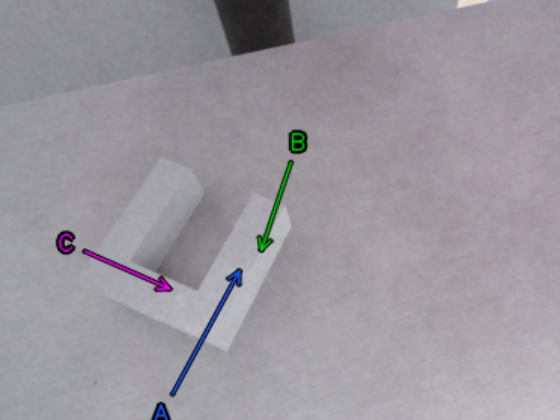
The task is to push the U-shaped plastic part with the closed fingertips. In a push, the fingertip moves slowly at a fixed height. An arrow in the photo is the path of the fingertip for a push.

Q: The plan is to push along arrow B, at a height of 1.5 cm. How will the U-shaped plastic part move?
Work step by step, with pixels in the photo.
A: The push goes from (291, 161) to (261, 250).
In the photo, it goes mostly down.
The center of mass is at (187, 260).
The push's line passes right of the center of mass.
Pushing down, right of the center of mass, turns it clockwise.
Answer: It slides, and turns clockwise by about 20° (seen from above).
